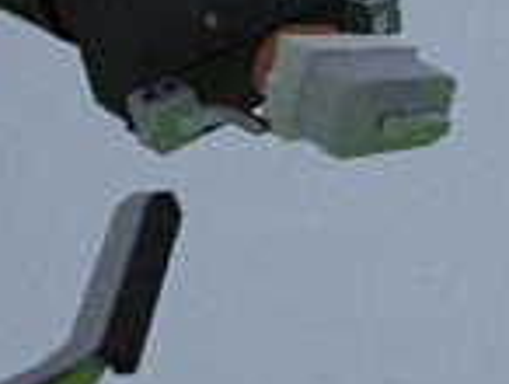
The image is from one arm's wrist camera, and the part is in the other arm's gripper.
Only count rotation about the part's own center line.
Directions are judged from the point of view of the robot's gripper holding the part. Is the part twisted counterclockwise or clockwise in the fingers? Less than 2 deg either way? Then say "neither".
Counterclockwise
